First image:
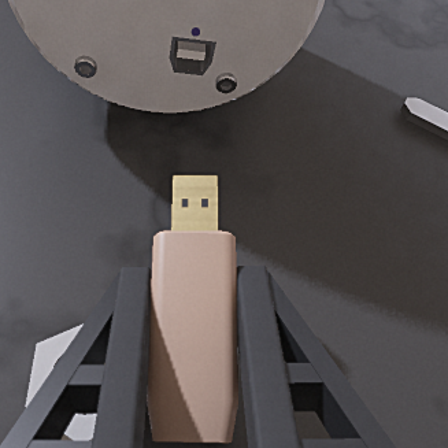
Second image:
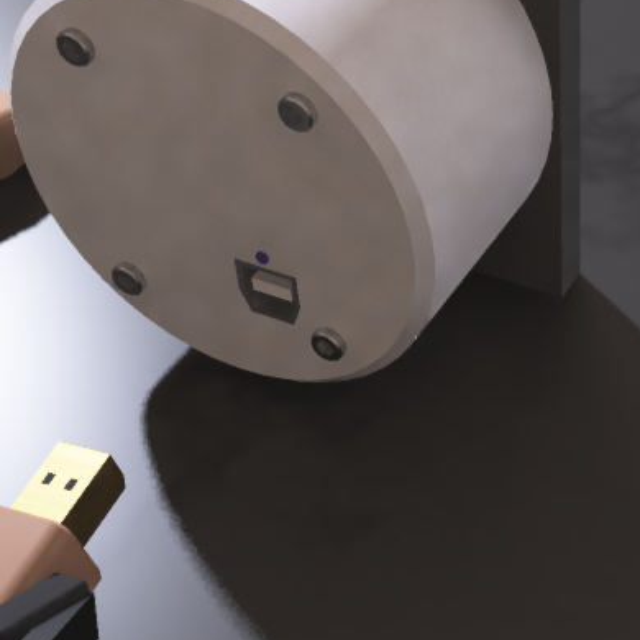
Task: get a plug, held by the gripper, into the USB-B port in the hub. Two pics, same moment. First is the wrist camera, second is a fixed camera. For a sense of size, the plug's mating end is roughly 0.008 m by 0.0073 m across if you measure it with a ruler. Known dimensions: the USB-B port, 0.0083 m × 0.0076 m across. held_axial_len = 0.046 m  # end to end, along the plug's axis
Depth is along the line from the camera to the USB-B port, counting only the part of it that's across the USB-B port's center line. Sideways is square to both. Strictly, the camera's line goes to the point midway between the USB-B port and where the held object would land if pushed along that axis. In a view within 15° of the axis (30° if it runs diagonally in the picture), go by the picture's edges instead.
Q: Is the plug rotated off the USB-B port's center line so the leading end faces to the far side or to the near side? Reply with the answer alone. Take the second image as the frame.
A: near side
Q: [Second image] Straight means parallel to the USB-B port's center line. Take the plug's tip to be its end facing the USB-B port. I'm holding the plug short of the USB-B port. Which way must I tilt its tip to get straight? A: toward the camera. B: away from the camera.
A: B
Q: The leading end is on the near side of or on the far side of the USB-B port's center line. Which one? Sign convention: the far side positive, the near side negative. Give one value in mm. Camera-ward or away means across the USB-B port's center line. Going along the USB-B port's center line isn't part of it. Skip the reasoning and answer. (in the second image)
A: -2.2
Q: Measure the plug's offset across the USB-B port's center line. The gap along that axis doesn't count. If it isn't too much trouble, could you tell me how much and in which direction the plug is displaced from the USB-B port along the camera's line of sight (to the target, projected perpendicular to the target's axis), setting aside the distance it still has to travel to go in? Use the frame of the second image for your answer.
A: 2.2 mm toward the camera
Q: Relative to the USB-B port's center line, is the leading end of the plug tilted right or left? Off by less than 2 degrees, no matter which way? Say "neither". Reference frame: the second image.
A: left
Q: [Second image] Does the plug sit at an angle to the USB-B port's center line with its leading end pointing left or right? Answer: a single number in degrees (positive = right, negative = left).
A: -6
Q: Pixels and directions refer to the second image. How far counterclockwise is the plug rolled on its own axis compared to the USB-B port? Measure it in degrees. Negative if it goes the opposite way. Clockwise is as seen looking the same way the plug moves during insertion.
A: 9
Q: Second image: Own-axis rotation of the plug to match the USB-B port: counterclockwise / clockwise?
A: clockwise
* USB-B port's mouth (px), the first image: x=191, y=57
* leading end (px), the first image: x=195, y=184
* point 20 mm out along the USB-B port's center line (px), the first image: x=192, y=119
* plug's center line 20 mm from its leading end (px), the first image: x=194, y=286
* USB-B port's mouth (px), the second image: x=268, y=293
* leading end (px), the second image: x=97, y=464
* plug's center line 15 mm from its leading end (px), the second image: x=30, y=558
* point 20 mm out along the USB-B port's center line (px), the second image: x=189, y=381
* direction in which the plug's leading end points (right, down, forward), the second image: [0.39, -0.76, 0.52]
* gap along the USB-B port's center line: 40.0 mm
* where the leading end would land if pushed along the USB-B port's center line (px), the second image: x=266, y=278
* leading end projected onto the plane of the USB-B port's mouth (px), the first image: x=193, y=46
